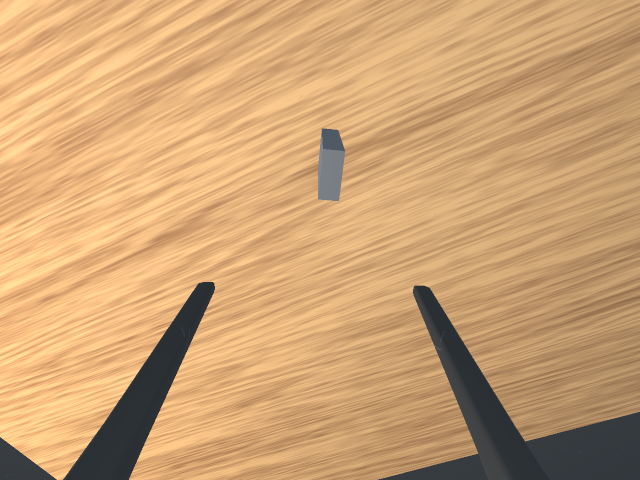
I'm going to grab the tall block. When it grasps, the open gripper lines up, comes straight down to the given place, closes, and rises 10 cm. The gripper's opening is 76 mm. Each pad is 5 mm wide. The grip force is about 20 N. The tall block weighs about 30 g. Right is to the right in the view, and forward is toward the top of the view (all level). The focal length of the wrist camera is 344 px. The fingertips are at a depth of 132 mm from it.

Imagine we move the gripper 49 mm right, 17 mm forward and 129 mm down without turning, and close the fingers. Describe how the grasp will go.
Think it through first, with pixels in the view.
Open fingertips: [331, 162] and [439, 164]
Their height above the table: 46 mm
Way in: a finger hits the tall block at [332, 172].
Answer: A finger hits the tall block on the way in.

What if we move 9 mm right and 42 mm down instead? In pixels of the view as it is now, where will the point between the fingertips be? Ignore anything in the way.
[332, 239]

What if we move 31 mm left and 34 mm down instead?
[250, 246]

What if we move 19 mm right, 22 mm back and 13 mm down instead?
[357, 312]

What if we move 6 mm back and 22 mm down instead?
[314, 270]
